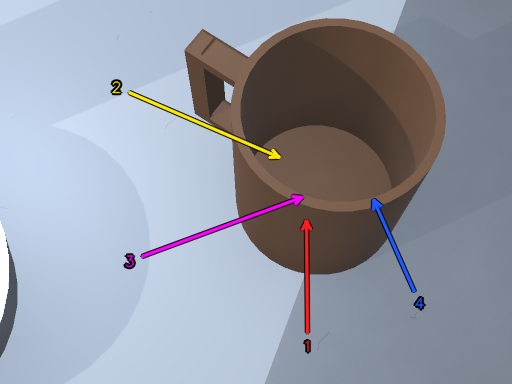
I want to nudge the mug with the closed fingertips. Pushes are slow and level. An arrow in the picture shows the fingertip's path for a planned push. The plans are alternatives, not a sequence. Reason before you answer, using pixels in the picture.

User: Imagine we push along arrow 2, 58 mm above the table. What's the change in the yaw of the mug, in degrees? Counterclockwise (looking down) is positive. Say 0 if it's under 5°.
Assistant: Center of mass: [312, 156]
Path: [129, 92] to [278, 156]
Looking along the push, its line passes 14 mm right of the center of mass.
Pushing on the right turns it counterclockwise.
Answer: 15

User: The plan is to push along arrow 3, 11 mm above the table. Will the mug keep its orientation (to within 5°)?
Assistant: Center of mass: [312, 156]
Path: [142, 256] to [301, 197]
Looking along the push, its line passes 7 mm right of the center of mass.
Pushing on the right turns it counterclockwise.
Answer: No
